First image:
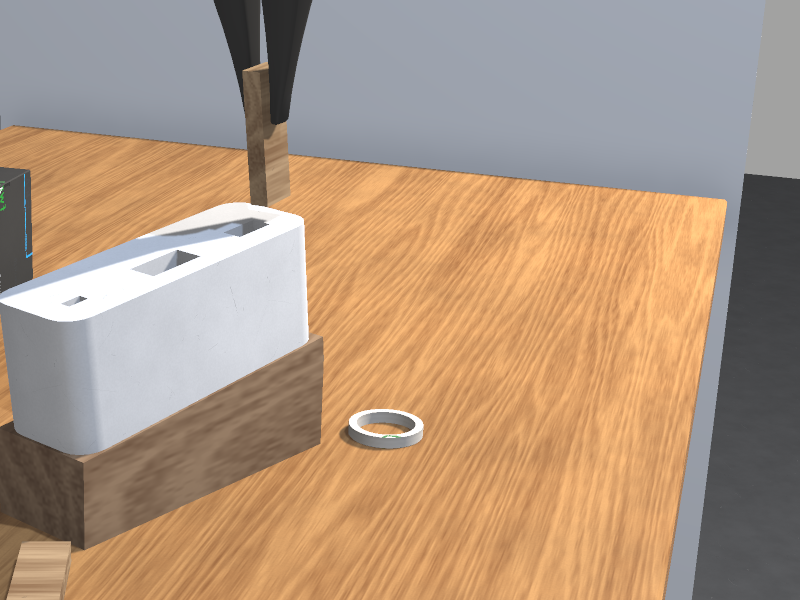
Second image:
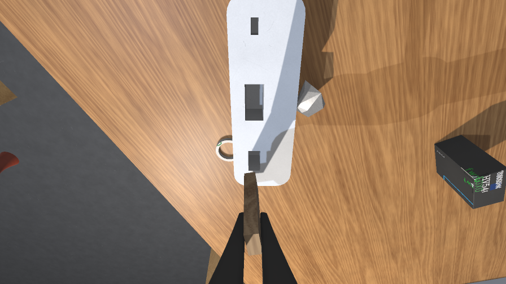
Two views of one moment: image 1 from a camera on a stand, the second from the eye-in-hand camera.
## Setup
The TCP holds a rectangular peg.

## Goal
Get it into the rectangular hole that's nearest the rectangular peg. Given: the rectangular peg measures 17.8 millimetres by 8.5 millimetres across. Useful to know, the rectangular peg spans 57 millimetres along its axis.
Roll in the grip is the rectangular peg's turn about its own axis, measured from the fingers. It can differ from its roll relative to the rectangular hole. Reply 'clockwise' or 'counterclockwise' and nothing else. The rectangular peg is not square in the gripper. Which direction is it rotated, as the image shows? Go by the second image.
counterclockwise
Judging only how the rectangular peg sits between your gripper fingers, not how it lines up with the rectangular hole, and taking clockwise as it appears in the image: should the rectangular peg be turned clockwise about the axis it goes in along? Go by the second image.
Yes
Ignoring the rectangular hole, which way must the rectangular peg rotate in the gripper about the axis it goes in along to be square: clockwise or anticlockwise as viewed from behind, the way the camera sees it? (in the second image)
clockwise
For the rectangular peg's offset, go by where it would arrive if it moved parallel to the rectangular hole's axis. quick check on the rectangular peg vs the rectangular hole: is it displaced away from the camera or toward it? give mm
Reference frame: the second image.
away from the camera, 13.3 mm
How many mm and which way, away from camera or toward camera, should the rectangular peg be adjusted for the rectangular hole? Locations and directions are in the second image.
13.3 mm toward the camera.
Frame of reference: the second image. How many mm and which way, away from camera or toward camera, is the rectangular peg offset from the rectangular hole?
13.3 mm away from the camera.
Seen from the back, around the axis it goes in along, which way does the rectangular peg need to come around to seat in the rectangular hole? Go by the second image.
Clockwise
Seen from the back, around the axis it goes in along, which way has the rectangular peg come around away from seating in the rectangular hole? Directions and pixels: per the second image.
Counterclockwise
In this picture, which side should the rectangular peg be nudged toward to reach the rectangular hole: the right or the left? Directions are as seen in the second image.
It should be nudged toward the right.
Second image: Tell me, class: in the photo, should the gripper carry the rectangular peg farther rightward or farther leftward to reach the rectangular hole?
It should carry it farther rightward.
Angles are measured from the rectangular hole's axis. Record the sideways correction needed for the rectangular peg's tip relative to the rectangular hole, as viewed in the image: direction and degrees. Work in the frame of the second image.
Right, 1.6°
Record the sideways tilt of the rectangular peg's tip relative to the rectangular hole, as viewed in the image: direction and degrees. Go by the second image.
Left, 1.6°
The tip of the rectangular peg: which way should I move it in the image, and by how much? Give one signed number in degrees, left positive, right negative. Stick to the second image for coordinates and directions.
-1.6°
